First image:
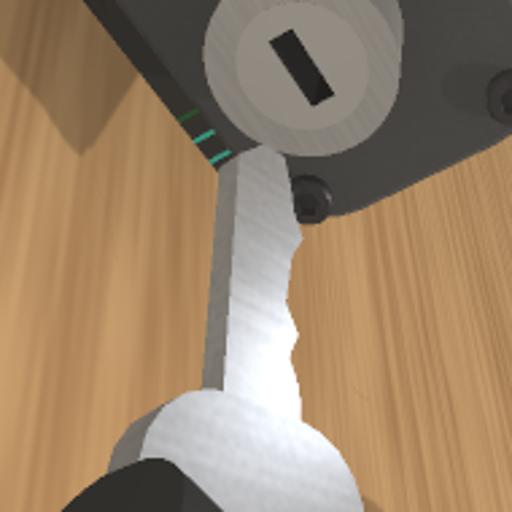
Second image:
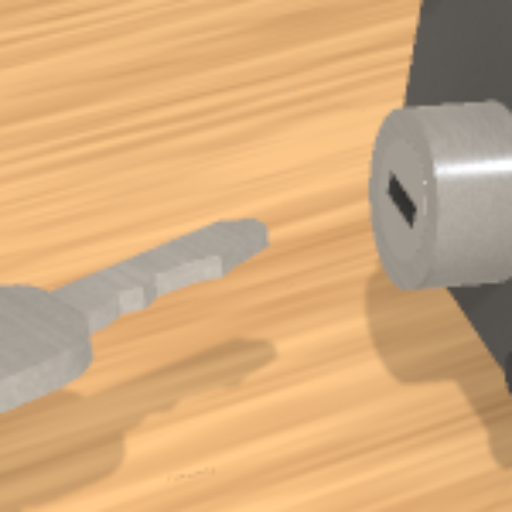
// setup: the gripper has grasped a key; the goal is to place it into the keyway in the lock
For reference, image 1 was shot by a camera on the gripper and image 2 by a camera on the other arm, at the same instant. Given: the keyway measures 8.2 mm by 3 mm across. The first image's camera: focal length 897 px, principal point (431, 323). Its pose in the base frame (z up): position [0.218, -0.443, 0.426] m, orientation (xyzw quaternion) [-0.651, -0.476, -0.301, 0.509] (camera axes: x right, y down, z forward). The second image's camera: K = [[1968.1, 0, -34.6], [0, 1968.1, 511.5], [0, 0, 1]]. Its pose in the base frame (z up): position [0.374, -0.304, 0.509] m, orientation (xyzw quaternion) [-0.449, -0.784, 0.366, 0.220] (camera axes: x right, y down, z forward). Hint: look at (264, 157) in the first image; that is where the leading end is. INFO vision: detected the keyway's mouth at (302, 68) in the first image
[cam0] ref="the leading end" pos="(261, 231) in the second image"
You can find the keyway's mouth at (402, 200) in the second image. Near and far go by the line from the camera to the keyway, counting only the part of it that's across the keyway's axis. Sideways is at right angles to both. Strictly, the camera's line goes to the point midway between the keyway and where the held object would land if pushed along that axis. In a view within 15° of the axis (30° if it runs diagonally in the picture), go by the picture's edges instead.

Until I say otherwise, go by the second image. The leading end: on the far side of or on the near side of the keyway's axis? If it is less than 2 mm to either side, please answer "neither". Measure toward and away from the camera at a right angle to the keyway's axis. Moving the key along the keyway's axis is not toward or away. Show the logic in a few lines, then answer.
The second image: leading end at (261, 231), keyway at (402, 200)
The first image: leading end at (264, 157), keyway at (302, 68)
Let g be the gap along the axis, d the offset away from the second image's camera, and s the offset downward in the second image
s ≈ 2.2 mm
In the second image it looks 15.5 mm out along the axis: 0.93 g + 0.37 d = 15.5
In the first image it looks -1.0 mm across the axis (right is positive): -0.99 d - 0.15 s = -1.0
Solving: g = 16.4 mm, d = 0.7 mm
=> neither
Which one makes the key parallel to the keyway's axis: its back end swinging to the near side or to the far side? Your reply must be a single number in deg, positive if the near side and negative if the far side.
-13
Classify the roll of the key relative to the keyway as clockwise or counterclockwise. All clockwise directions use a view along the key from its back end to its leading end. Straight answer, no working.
Counterclockwise
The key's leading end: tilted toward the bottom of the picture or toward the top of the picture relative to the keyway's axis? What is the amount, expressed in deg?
Up, 16 degrees
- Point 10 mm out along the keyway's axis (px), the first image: (290, 110)
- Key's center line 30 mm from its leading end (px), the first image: (250, 463)
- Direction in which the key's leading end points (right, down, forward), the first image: [-0.06, -0.85, 0.52]
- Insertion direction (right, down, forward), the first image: [0.00, -0.62, 0.78]
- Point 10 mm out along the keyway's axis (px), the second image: (317, 207)
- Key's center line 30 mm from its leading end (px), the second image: (34, 328)
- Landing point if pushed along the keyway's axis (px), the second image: (400, 220)
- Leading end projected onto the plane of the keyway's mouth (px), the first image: (288, 83)
